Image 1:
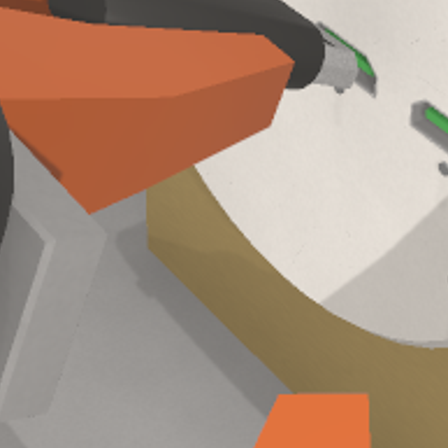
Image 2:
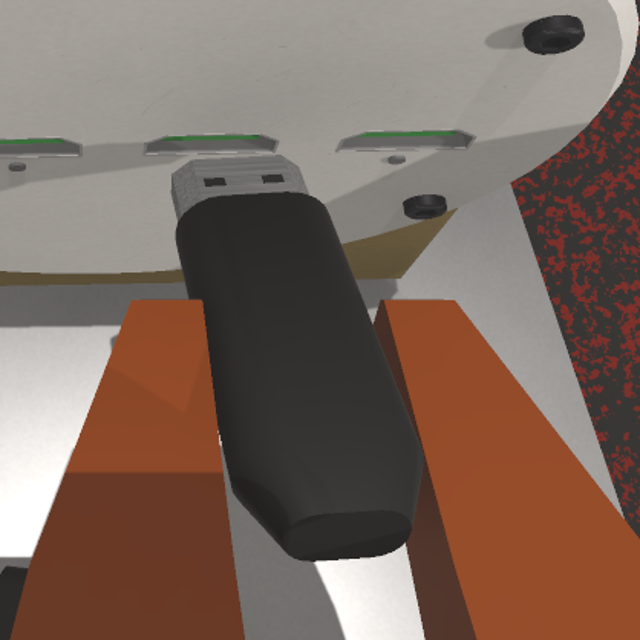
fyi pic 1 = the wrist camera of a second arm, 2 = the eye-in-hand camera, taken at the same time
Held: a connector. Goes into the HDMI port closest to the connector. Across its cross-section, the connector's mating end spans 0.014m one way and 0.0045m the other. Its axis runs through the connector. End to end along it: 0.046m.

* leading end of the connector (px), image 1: [323, 49]
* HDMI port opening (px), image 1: [342, 55]
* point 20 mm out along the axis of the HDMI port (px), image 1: [226, 103]
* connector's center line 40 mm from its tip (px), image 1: [114, 11]
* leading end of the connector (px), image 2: [234, 172]
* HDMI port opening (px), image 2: [211, 144]
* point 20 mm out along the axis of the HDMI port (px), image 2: [225, 317]
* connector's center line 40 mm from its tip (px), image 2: [327, 472]
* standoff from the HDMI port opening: 5.0 mm
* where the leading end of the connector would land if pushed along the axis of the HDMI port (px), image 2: [231, 130]
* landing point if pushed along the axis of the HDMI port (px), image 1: [352, 37]
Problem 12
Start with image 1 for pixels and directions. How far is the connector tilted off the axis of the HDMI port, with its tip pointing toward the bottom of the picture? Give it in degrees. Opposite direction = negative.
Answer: +19
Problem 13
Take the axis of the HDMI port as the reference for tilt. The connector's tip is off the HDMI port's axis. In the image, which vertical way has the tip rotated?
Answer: Down
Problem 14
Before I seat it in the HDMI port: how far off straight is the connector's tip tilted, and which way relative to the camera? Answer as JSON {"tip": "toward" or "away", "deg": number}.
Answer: {"tip": "away", "deg": 24}
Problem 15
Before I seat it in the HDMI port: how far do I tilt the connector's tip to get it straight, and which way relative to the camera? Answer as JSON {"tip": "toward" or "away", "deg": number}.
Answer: {"tip": "toward", "deg": 24}
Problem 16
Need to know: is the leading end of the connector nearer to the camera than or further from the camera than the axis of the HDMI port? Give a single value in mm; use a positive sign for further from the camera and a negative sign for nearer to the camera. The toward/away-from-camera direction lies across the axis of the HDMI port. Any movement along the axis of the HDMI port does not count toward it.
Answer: -4.0
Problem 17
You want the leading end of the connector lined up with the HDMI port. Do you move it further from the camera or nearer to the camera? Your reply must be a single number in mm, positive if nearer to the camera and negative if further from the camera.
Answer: -4.0
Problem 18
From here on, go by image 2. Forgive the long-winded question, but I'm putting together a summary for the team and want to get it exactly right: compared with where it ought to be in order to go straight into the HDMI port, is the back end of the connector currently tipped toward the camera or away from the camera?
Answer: Toward
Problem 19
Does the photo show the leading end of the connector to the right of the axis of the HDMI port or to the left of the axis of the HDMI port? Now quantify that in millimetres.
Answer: right, 2.3 mm
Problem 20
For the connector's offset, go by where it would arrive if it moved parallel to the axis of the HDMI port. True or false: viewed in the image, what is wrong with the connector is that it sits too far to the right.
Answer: True
